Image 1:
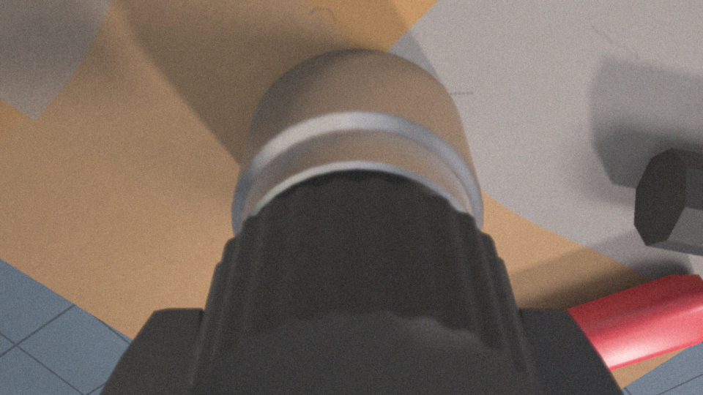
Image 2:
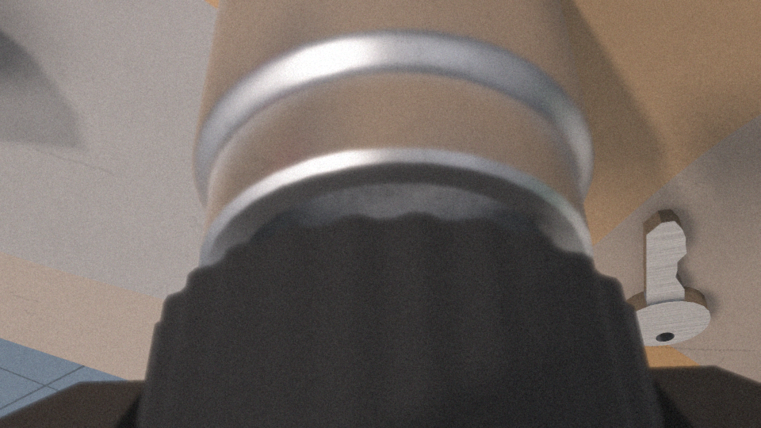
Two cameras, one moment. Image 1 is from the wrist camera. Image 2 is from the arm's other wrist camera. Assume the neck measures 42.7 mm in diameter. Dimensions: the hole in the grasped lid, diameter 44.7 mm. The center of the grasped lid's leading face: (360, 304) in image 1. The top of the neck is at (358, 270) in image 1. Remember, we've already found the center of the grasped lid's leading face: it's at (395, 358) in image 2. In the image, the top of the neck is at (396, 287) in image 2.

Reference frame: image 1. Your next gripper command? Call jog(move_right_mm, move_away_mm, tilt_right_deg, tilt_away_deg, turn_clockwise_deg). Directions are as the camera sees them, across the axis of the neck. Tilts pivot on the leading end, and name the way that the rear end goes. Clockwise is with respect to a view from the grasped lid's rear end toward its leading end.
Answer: jog(-0.3, -0.1, 0, 0, 0)
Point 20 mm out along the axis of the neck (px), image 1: (358, 353)
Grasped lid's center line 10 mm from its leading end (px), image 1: (360, 347)
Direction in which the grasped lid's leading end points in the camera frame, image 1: [0.00, -0.53, 0.85]
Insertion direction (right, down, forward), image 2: [-0.01, -0.78, 0.63]
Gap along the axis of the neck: 8.8 mm
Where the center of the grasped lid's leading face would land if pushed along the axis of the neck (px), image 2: (393, 286)
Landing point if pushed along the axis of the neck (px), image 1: (359, 271)
